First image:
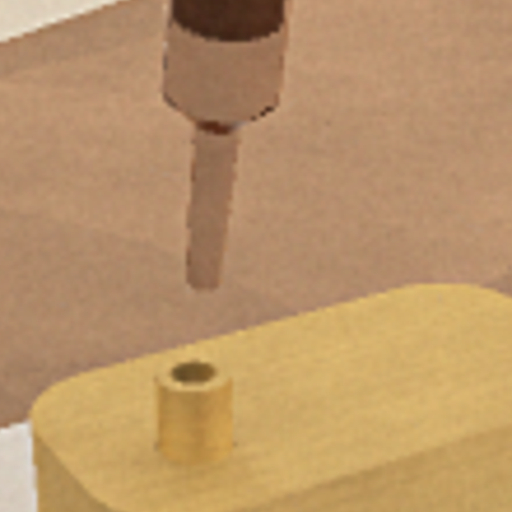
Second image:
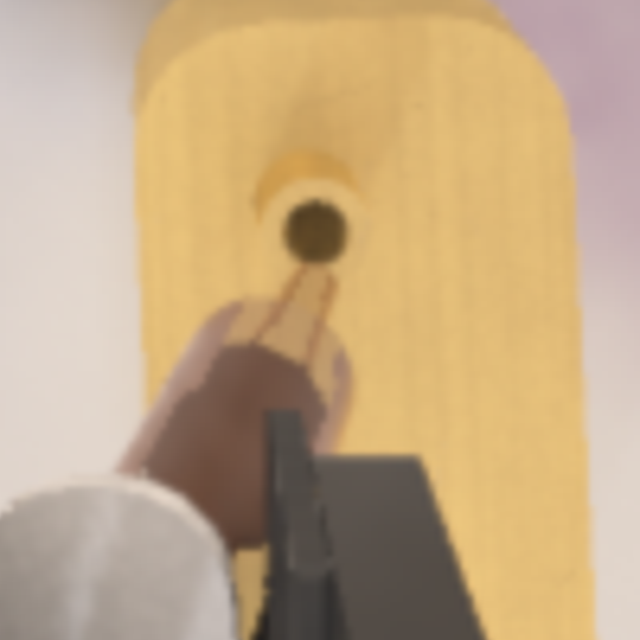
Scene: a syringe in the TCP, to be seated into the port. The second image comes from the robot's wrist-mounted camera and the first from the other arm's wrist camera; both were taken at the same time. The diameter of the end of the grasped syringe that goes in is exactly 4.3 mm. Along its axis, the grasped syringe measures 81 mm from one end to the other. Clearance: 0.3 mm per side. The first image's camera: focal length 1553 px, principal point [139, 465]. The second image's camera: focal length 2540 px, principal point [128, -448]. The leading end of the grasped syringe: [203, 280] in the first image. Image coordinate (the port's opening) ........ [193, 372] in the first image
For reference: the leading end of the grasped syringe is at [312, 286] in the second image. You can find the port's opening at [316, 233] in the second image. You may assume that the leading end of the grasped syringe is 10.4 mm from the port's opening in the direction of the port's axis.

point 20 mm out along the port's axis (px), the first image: [189, 185]
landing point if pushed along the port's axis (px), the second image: [302, 244]
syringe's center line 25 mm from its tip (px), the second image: [255, 410]
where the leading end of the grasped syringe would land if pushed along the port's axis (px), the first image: [204, 374]

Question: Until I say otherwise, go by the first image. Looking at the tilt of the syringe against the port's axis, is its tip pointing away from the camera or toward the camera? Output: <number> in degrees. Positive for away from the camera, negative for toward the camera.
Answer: 11

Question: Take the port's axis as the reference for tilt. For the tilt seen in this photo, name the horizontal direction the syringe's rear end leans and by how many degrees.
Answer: Right, 5°

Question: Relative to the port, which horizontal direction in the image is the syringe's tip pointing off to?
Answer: Left

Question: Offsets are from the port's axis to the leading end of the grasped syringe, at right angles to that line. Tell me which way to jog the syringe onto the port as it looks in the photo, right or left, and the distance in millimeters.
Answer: Left, 1.1 millimeters

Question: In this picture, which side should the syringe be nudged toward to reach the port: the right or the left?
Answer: It should be nudged toward the left.
